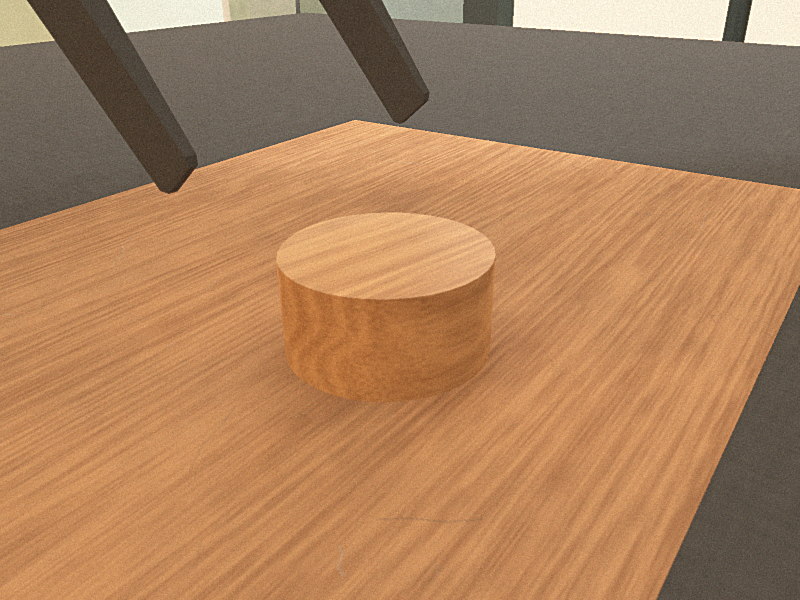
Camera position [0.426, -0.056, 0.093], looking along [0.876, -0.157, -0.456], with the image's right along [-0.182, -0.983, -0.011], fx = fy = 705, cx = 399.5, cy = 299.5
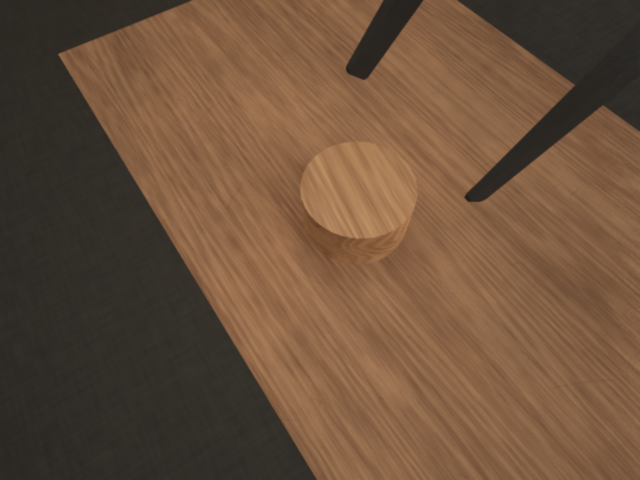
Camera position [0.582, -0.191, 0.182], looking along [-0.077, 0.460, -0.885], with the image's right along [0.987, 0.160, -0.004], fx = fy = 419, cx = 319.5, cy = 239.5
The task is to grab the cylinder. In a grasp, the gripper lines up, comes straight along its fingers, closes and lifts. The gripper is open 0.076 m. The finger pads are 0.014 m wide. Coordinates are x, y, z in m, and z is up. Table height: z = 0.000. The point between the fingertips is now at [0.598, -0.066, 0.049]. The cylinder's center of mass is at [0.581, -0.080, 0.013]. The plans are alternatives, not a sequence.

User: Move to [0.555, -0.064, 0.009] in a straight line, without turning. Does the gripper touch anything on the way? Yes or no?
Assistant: Yes

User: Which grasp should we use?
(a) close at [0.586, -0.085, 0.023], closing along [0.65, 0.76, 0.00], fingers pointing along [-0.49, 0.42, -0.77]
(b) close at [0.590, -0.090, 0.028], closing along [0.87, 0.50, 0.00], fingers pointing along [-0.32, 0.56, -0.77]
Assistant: (a)

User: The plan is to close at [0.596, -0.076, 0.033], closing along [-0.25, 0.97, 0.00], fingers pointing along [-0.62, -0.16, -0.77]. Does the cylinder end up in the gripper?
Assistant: No.

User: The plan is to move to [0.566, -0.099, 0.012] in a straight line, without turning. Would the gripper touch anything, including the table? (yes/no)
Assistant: no

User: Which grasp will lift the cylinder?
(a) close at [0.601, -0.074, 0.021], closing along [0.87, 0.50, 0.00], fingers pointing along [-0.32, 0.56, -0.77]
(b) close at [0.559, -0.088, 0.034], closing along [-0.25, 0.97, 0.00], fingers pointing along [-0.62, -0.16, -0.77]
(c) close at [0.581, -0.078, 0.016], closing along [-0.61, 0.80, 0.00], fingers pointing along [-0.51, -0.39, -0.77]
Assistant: (c)

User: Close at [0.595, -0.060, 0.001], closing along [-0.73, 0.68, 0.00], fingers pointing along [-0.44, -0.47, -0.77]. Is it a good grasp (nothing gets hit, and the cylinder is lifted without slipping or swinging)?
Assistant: No
